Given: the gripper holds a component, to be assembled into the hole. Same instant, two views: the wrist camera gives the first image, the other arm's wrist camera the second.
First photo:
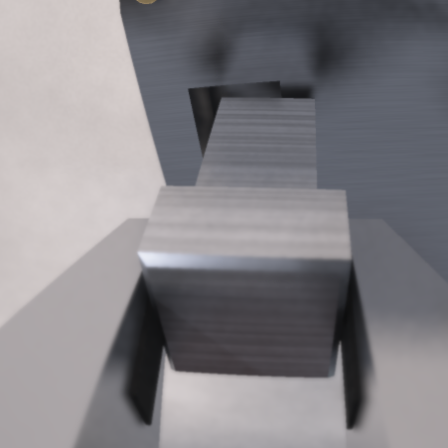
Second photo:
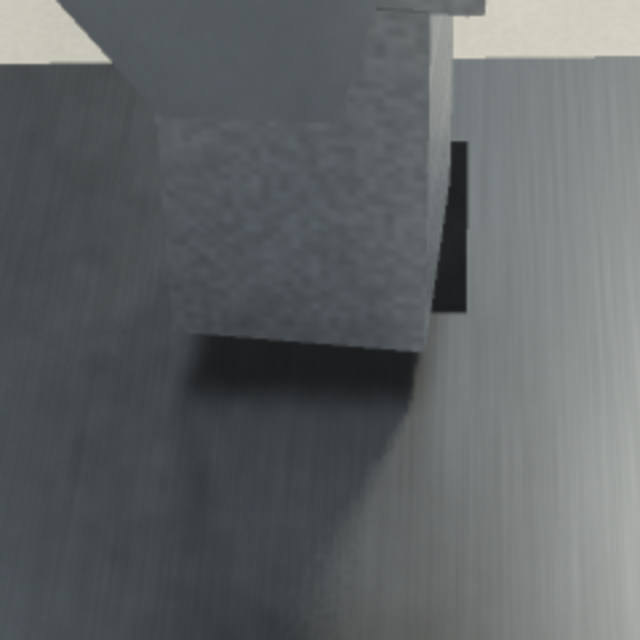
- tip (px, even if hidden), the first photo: (268,135)
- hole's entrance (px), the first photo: (239,123)
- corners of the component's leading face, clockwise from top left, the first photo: (226,99), (310,100), (308,169), (230,167)
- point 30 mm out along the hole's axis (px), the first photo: (221,241)
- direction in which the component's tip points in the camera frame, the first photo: [0.02, -0.66, 0.75]
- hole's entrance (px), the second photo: (346,225)
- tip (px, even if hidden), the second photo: (316,259)
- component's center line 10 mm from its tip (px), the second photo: (313,144)
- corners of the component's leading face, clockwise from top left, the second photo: (224,175), (438,192), (415,351), (185,331)
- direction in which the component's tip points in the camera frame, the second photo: [-0.02, 0.78, 0.62]
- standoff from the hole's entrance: 0.0021 m
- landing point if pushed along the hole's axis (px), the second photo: (318,282)
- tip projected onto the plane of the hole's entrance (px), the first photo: (269,129)
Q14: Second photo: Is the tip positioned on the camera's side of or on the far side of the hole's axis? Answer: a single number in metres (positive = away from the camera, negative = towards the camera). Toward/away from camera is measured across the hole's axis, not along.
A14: -0.0051
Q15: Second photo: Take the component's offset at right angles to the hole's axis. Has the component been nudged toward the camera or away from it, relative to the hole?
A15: Toward it
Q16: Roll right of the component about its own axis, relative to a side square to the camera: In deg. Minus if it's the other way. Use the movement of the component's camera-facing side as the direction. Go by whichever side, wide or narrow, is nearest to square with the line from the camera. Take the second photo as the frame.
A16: -9
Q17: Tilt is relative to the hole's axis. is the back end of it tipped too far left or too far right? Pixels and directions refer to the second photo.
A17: right
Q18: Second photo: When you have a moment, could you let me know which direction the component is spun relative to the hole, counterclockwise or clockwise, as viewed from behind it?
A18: Clockwise
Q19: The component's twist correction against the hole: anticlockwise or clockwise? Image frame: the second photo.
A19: The twist correction is anticlockwise.
